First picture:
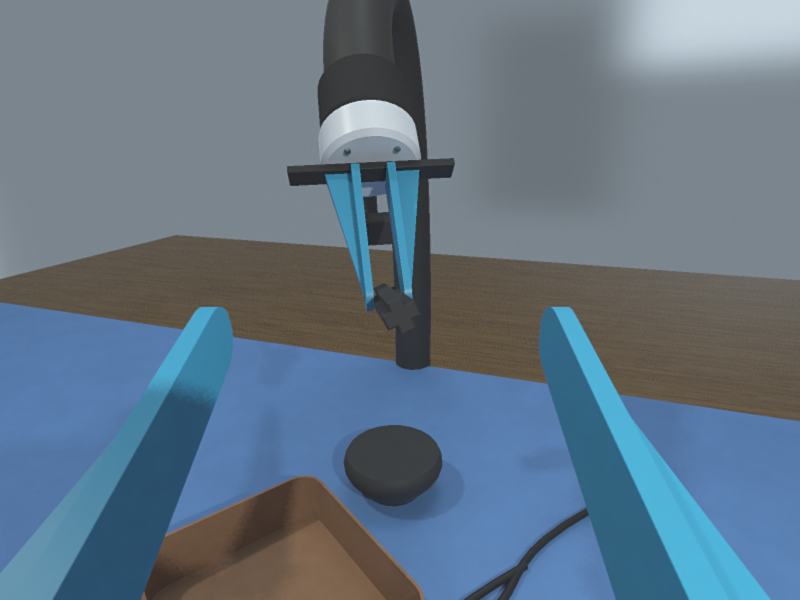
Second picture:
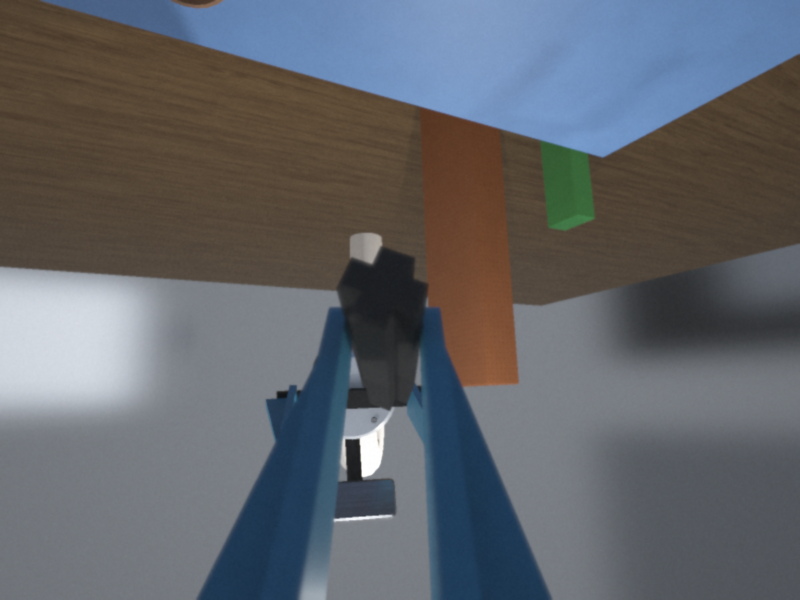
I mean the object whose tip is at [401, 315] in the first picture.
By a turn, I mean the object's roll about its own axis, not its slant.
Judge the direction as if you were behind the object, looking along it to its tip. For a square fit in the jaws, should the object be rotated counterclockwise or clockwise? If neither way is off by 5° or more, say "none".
Counterclockwise
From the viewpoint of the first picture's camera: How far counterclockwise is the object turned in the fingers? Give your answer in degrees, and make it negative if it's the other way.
21
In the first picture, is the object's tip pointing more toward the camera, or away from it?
Toward
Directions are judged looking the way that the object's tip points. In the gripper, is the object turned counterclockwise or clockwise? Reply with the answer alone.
Clockwise
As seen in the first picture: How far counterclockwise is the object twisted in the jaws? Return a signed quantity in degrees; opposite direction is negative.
21
